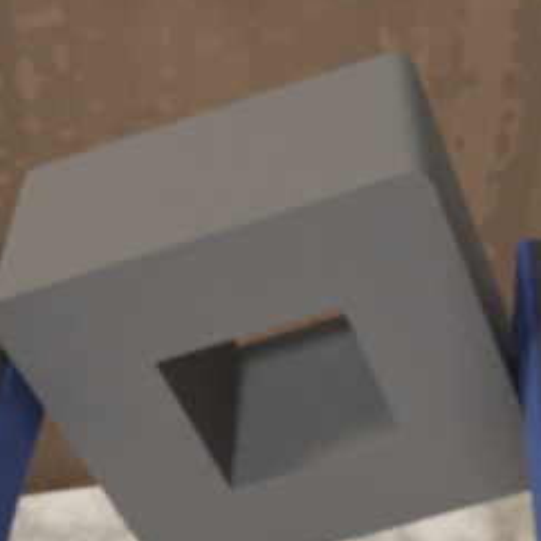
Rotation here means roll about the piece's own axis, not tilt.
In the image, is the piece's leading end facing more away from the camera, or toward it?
Away
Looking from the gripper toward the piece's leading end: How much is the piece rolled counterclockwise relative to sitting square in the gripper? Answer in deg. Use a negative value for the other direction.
19
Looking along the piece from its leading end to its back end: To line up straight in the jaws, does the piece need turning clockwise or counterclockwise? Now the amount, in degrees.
Counterclockwise, 19°
